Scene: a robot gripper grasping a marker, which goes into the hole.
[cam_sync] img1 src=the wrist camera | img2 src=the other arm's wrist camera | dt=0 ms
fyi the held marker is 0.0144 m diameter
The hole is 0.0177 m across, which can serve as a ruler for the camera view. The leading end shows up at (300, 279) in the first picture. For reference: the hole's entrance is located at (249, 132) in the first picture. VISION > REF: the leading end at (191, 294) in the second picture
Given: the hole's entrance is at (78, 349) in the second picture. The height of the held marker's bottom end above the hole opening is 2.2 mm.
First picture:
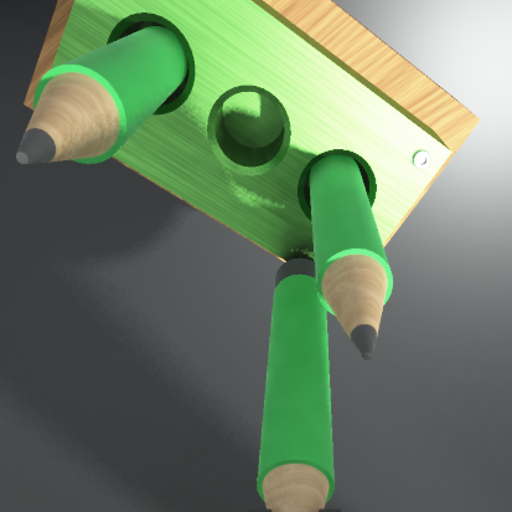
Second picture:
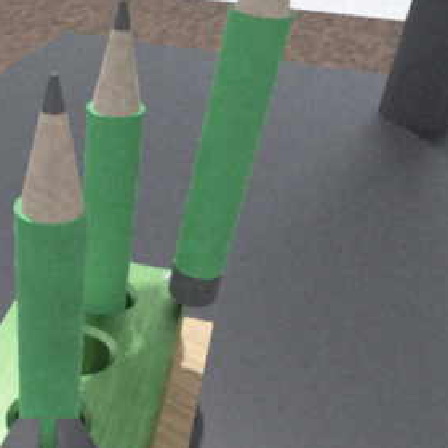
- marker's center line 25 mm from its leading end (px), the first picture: (299, 326)
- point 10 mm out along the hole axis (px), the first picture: (246, 141)
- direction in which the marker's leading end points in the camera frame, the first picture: [0.02, -0.65, 0.76]
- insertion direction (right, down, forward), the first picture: [0.00, -0.60, 0.80]
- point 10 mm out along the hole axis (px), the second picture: (80, 320)
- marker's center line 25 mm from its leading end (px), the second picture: (209, 221)
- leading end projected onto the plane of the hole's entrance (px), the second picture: (190, 300)
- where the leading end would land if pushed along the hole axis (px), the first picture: (300, 276)
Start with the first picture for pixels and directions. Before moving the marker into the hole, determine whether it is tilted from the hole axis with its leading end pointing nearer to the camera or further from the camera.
nearer
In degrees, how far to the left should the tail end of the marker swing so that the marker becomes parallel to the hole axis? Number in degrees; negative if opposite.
-1
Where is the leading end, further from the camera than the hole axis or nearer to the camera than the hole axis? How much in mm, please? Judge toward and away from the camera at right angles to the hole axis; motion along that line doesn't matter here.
37.4 mm further
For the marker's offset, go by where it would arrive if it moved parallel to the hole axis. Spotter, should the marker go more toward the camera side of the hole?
Yes
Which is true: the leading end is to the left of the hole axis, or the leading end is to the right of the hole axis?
right
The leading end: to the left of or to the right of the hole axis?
right
